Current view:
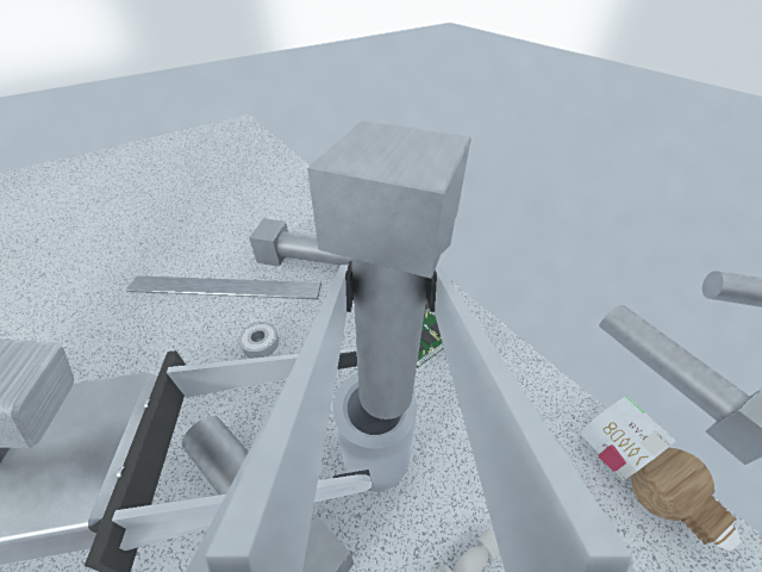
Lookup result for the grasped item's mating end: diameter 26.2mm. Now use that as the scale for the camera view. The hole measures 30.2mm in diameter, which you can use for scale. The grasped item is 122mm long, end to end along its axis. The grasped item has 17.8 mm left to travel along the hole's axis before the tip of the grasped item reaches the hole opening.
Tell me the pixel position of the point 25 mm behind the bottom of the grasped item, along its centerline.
x=386, y=364

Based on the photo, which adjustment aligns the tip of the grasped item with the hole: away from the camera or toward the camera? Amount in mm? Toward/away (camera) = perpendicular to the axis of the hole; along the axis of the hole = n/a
away, 2.8 mm

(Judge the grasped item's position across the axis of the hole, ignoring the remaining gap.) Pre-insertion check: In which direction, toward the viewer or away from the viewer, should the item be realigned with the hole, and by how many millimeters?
Away from the viewer, 2.8 mm

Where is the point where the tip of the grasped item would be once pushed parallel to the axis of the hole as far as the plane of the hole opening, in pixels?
x=385, y=410

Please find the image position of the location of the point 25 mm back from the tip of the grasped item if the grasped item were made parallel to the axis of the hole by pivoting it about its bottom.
x=386, y=366

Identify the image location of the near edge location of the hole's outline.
x=374, y=433

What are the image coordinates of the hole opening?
x=375, y=405

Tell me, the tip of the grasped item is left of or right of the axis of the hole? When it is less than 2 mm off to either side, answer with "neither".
right

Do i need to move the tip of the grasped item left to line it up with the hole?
yes

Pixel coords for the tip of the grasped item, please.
x=385, y=393

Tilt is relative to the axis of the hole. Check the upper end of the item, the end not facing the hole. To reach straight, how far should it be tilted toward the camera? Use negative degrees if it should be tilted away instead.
2°

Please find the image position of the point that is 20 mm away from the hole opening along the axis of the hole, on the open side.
x=374, y=386

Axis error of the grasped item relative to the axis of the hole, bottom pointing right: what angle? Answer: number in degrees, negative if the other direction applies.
-1

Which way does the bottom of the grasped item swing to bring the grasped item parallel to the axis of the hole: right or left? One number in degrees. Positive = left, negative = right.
-1

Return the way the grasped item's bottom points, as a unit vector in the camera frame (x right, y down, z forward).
[-0.01, 0.72, 0.69]
